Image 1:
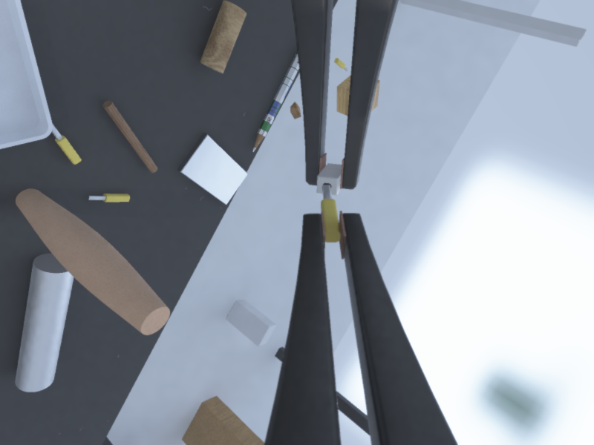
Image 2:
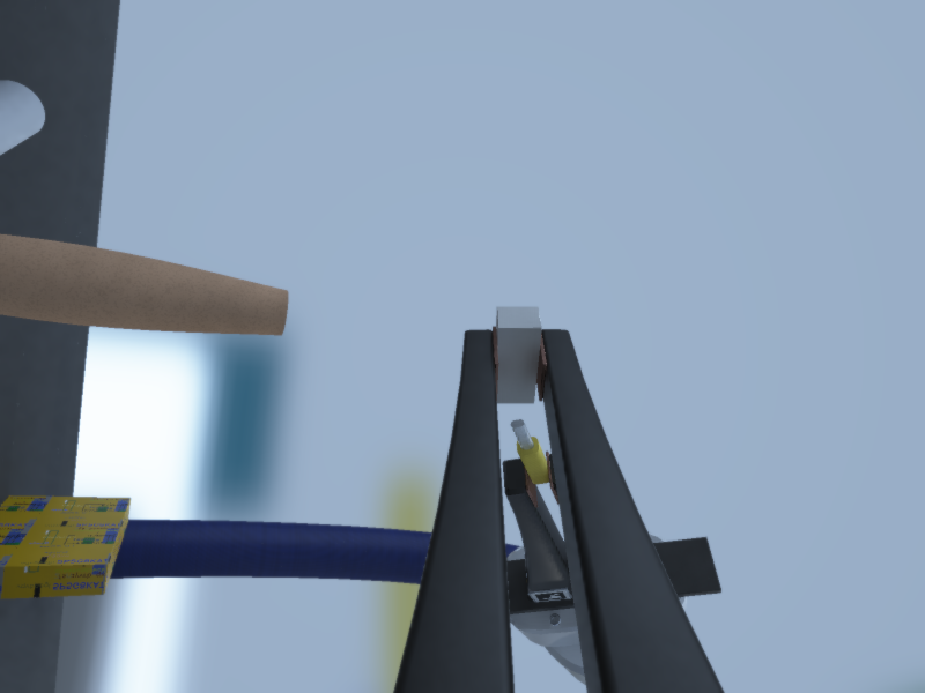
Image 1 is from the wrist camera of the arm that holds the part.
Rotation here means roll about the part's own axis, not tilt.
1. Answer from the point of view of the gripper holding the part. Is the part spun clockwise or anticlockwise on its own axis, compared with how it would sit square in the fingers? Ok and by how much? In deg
0°
